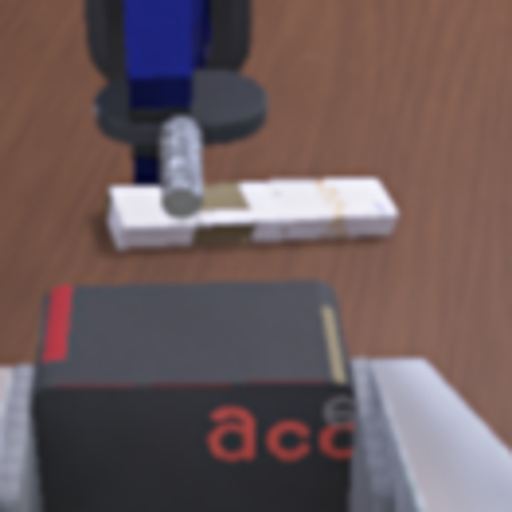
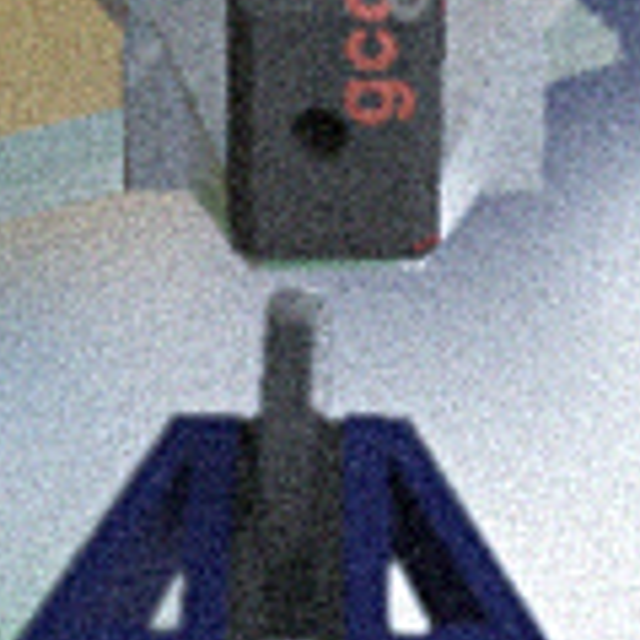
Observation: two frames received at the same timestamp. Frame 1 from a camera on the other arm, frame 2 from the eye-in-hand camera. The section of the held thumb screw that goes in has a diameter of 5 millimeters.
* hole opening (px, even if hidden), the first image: [191, 358]
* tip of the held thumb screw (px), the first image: [181, 203]
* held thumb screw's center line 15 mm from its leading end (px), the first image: [180, 138]
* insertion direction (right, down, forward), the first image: [-0.02, 0.50, -0.87]
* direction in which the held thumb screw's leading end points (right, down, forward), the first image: [-0.03, 0.49, -0.87]
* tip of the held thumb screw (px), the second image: [297, 312]
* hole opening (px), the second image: [318, 135]
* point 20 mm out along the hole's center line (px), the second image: [317, 245]
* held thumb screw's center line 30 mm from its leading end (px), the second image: [286, 543]
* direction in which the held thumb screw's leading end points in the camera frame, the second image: [-0.01, -0.32, 0.95]
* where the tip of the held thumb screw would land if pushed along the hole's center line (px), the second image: [301, 142]
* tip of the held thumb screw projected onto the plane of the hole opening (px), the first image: [184, 370]

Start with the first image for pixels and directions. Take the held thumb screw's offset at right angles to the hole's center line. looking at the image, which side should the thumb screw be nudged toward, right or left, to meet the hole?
right

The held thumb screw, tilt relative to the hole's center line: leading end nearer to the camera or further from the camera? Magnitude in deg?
nearer, 1°

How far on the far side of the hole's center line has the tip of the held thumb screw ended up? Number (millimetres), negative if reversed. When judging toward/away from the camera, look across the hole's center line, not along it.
1

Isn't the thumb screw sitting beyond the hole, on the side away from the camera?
Yes

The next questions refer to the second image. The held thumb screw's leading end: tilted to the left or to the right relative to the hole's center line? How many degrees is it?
right, 1°
